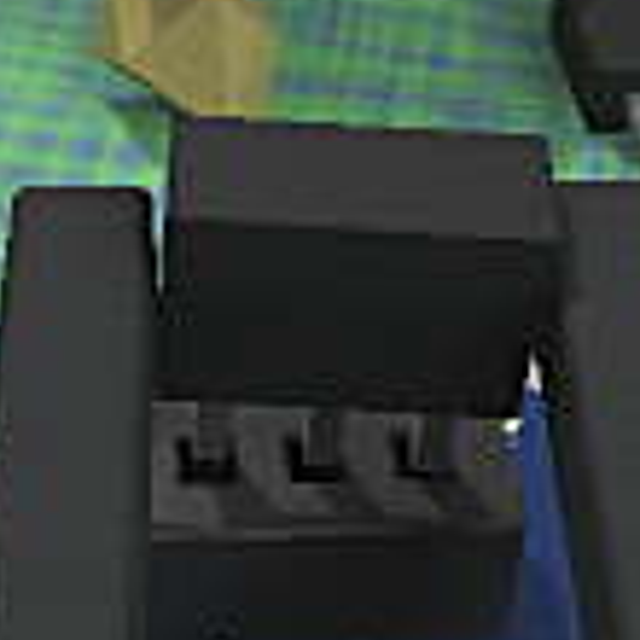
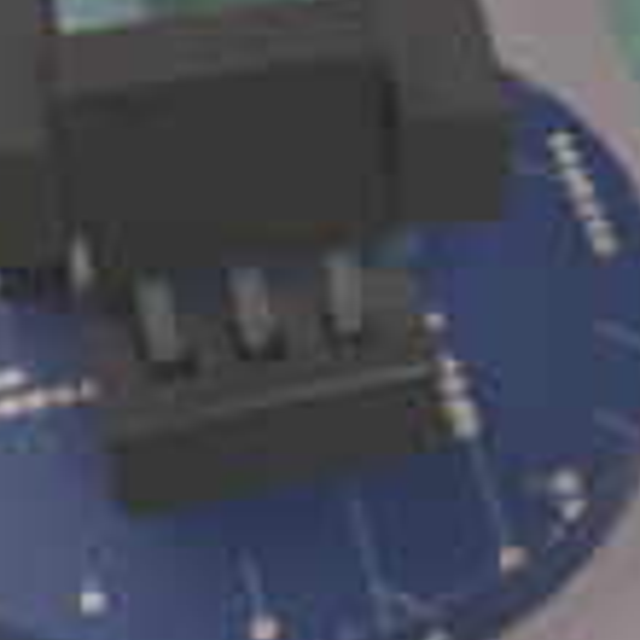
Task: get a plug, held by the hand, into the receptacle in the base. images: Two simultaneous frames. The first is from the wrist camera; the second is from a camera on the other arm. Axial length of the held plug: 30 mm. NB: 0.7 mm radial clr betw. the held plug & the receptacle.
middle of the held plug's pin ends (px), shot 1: (317, 452)
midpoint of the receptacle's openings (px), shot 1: (314, 457)
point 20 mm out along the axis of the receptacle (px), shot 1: (335, 251)
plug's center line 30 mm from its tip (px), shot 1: (363, 176)
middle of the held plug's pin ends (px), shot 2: (257, 338)
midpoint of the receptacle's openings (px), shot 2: (260, 342)
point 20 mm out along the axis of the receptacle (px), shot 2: (238, 173)
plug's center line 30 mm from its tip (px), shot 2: (209, 42)
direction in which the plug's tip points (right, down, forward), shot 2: [0.08, 0.75, 0.66]
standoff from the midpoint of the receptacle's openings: 0.5 mm
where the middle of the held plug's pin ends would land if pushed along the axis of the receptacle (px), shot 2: (258, 342)
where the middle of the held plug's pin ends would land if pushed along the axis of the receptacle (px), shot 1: (317, 457)
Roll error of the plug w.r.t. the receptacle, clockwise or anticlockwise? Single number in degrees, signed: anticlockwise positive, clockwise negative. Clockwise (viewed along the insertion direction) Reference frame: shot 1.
-5
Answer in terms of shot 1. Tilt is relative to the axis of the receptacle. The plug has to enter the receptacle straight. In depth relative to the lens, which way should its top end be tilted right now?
Away from the lens
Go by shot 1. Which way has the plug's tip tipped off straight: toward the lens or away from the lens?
Away from the lens, by 8°.
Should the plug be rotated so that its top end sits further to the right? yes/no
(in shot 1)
no
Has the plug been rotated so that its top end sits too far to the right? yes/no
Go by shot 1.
yes
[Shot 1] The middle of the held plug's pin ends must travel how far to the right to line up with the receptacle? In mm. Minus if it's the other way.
-0.2
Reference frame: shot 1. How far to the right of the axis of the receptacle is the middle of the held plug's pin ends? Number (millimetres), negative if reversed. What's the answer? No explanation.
0.2
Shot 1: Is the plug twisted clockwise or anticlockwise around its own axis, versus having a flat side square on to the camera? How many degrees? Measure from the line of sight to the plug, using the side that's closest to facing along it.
anticlockwise, 9°
